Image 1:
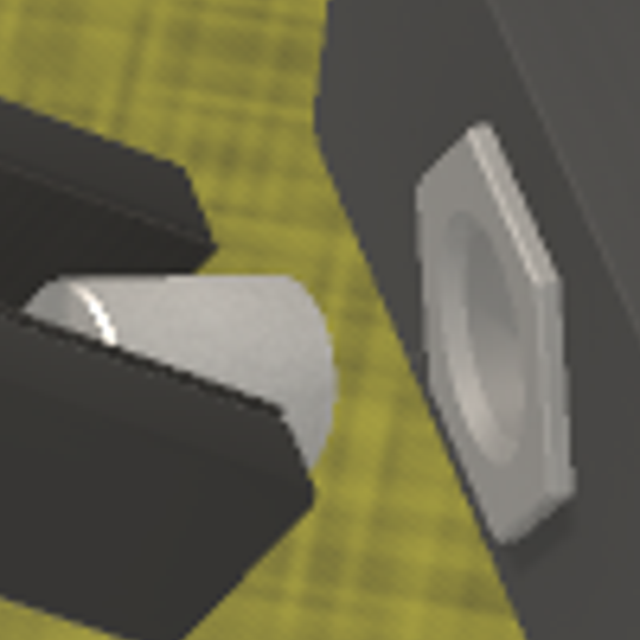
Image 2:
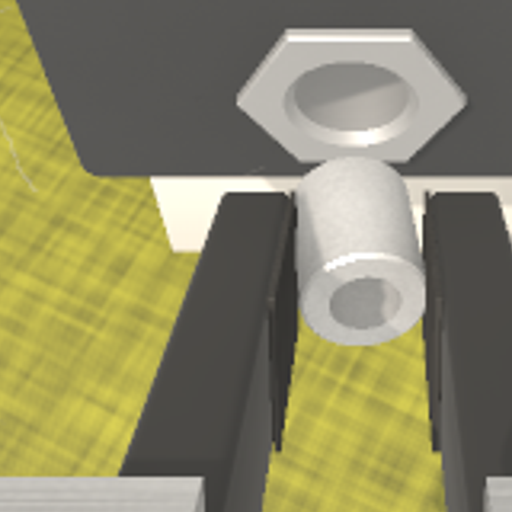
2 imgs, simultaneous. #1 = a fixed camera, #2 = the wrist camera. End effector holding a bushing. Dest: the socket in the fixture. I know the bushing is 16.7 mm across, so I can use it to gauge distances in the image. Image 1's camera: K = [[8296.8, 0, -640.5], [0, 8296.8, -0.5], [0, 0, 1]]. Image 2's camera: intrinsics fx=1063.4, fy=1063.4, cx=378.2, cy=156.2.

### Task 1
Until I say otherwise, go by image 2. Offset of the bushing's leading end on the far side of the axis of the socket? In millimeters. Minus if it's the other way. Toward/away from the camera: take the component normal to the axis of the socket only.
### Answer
1.0
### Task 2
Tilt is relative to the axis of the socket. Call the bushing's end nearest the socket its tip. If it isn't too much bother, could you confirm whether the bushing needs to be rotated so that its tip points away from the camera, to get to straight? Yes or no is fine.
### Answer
No
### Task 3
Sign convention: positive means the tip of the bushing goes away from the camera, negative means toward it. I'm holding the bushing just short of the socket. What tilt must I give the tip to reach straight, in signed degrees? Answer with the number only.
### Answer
-17
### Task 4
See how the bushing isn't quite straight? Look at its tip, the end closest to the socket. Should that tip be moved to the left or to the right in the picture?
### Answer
Right
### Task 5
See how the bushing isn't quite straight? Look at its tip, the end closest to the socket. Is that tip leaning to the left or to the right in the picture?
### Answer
Left
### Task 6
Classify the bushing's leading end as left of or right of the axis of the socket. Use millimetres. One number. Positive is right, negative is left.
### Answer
0.2
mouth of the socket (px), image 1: (480, 337)
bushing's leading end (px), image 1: (277, 379)
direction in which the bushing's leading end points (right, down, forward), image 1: [0.90, -0.01, 0.44]
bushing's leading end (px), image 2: (350, 203)
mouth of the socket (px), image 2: (351, 106)
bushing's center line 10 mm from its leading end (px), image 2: (357, 251)
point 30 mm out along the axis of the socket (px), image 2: (347, 283)
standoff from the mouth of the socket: 16.7 mm
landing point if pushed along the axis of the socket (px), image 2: (352, 110)
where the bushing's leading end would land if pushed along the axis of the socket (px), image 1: (479, 347)
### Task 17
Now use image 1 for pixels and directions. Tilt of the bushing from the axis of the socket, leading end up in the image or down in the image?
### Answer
down
